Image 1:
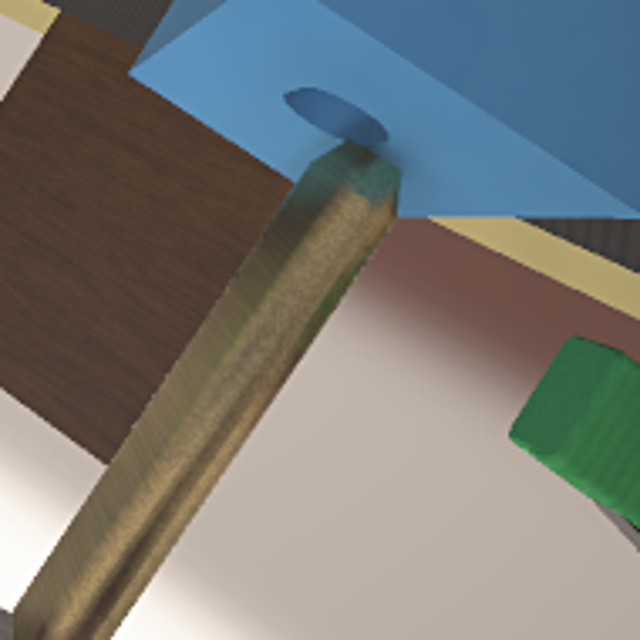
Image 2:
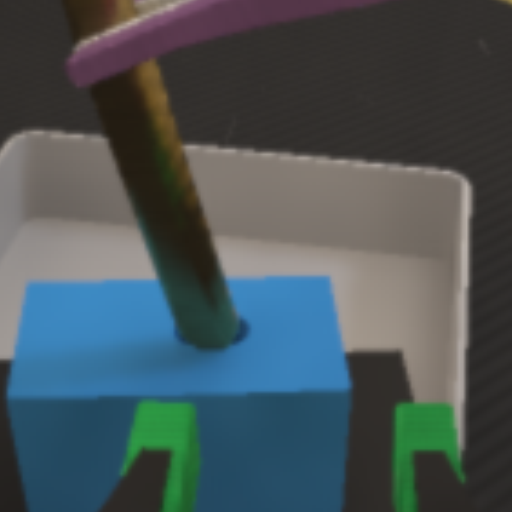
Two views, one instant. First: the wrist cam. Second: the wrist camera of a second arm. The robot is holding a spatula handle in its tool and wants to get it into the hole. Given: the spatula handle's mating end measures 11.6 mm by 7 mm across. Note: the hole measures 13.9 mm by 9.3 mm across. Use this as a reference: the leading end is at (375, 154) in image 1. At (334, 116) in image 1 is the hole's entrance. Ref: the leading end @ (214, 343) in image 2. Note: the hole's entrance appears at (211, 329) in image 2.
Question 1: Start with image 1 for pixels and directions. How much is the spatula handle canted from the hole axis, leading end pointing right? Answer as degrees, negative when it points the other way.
3

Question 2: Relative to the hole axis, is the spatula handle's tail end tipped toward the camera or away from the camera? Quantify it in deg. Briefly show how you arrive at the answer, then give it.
If it were straight, the spatula handle would be seen about 75° from end-on
It's seen about 89° from end-on
Its tail end leans 89 - 75 = 14° away from the camera, so its leading end points toward the camera
So: away, 14 deg

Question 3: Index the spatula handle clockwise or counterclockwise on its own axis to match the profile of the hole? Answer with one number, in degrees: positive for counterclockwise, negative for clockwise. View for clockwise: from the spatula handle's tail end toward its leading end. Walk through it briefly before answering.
Across its leading end, its midline runs from (359, 144) to (391, 164)
Matched to the hole, that would run from (357, 143) to (393, 166)
So it's rolled about 16° clockwise
So: 16

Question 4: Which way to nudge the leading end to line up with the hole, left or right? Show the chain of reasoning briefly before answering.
Leading end at (375, 154), hole at (334, 116)
Gap along the axis ≈ 1.0 mm
Pushed straight in, it lands at (380, 145)
Its miss has a component of 54.6 px right
Scale that way ≈ 10.82 px/mm
Offset = 54.6 / 10.82 = 5.0 mm
So: left
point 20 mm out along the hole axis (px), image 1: (227, 297)
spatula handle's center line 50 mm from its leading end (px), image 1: (93, 574)
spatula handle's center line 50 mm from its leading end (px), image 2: (131, 104)
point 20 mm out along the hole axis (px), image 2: (209, 239)
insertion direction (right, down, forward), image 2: [-0.05, 0.84, 0.53]
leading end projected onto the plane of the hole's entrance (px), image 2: (214, 347)

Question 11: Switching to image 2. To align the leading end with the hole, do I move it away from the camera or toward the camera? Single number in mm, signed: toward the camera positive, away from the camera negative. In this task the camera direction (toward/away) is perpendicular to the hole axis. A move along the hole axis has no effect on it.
-5.1

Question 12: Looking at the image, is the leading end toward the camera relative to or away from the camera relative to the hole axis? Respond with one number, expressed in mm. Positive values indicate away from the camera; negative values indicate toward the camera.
-5.1
